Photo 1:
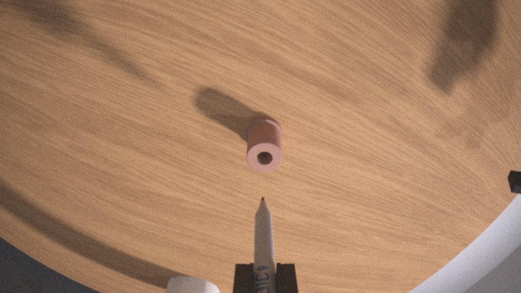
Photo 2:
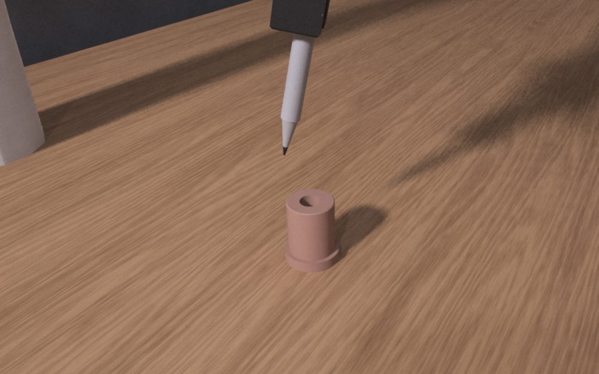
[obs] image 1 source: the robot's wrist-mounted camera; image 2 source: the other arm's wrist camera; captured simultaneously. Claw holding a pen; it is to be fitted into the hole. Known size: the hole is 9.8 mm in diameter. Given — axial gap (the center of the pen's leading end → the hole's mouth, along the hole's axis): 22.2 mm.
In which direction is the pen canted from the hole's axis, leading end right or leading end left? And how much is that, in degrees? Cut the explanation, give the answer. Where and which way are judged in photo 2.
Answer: 12° left

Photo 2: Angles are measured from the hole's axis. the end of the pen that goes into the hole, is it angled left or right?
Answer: left

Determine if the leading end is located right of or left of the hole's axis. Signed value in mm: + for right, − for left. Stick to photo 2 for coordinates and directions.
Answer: -10.6

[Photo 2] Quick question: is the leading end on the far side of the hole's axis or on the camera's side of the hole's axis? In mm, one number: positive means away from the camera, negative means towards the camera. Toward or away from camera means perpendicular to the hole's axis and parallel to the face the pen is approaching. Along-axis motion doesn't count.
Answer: 3.3

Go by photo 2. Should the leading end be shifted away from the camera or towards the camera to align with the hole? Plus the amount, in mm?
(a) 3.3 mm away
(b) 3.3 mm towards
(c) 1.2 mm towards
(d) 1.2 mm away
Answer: b

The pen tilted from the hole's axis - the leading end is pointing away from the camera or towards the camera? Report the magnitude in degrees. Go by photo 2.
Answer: 2° away

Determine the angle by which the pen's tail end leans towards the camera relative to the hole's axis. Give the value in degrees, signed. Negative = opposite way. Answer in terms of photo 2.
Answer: 2

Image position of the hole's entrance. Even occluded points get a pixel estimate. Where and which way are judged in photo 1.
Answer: [264, 158]

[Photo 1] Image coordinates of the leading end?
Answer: [262, 197]

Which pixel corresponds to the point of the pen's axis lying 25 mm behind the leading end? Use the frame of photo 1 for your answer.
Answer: [263, 225]

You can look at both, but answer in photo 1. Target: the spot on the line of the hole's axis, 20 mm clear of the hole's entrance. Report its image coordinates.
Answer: [265, 179]

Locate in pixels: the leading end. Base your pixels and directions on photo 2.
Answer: [284, 154]

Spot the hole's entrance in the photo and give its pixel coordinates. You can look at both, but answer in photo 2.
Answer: [310, 200]

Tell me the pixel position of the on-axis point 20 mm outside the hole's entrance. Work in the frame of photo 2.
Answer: [308, 161]

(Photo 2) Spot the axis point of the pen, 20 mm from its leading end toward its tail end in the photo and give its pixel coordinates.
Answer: [291, 113]

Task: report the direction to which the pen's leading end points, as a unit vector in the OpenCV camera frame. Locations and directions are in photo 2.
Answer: [-0.16, 0.83, 0.53]

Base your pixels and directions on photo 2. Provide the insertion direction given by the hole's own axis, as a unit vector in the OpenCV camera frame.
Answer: [0.04, 0.86, 0.50]

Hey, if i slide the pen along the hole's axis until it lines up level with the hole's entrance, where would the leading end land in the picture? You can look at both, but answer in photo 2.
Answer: [286, 198]

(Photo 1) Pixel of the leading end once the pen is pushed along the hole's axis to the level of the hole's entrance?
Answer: [262, 172]

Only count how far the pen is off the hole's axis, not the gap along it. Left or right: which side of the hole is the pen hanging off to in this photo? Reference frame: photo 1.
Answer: left

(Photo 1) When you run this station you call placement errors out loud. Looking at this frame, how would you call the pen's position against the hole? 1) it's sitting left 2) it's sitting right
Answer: 1
